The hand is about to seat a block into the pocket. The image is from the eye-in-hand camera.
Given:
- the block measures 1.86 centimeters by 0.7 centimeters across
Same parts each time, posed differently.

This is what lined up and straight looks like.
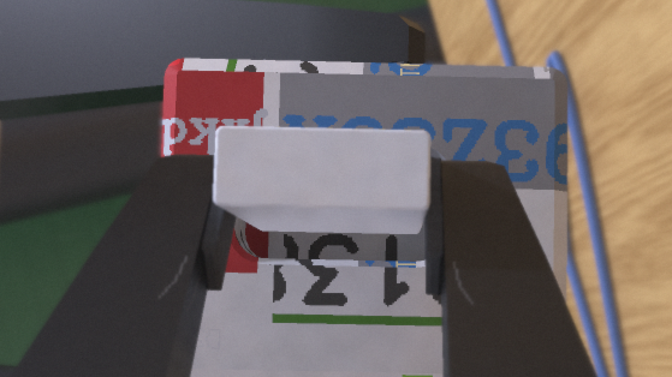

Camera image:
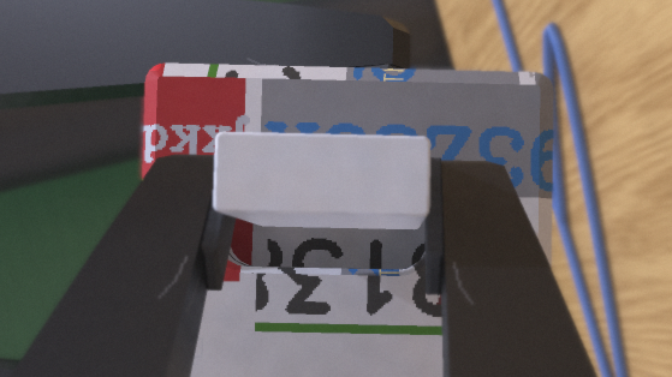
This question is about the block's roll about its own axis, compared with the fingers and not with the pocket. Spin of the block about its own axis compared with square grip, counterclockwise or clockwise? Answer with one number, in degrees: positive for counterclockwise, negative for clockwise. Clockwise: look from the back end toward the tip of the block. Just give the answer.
0
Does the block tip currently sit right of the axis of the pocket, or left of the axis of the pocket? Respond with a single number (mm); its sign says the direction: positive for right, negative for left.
+2
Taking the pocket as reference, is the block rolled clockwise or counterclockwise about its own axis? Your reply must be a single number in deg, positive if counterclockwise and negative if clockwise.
0
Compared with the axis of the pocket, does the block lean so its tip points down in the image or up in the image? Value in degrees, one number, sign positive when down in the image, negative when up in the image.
0
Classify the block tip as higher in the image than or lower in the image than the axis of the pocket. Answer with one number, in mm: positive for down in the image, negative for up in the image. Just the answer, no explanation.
-2

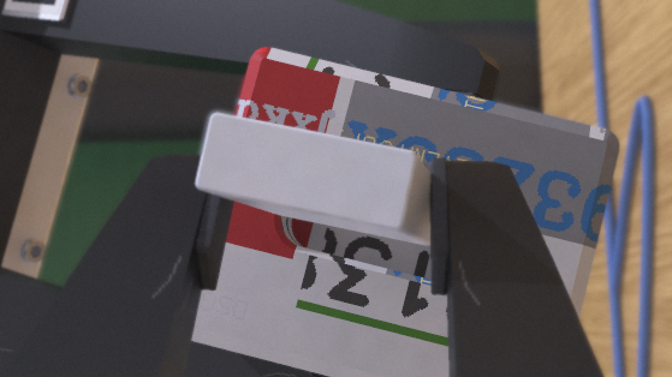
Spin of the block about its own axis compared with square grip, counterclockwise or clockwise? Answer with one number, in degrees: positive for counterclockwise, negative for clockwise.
-11
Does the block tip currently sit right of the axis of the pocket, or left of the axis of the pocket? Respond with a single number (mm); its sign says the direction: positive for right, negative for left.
-2
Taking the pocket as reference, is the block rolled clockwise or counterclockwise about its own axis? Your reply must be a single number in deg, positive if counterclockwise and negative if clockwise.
+2
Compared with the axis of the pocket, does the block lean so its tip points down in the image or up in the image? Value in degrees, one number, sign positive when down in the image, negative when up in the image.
0
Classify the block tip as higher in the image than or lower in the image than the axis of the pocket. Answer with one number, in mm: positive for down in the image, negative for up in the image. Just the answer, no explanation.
-1
